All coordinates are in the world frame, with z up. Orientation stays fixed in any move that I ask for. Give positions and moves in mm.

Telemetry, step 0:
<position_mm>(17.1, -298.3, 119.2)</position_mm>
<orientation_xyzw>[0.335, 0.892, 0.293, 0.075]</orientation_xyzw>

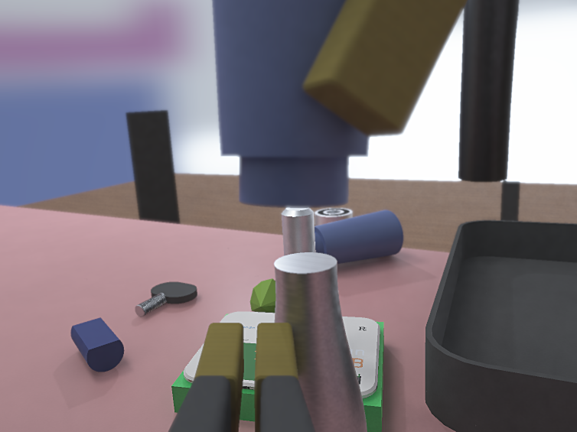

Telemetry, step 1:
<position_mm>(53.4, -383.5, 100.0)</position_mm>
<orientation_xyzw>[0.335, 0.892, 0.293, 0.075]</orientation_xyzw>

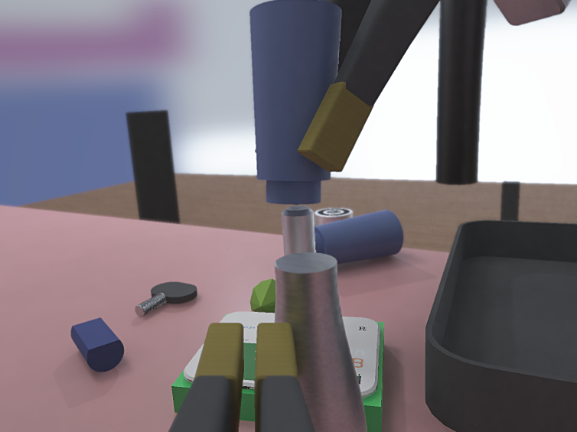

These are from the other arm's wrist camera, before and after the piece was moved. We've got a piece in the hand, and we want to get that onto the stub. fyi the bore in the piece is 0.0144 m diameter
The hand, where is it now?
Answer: (53.4, -383.5, 100.0)
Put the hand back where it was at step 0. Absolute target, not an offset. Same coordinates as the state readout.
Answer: (17.1, -298.3, 119.2)
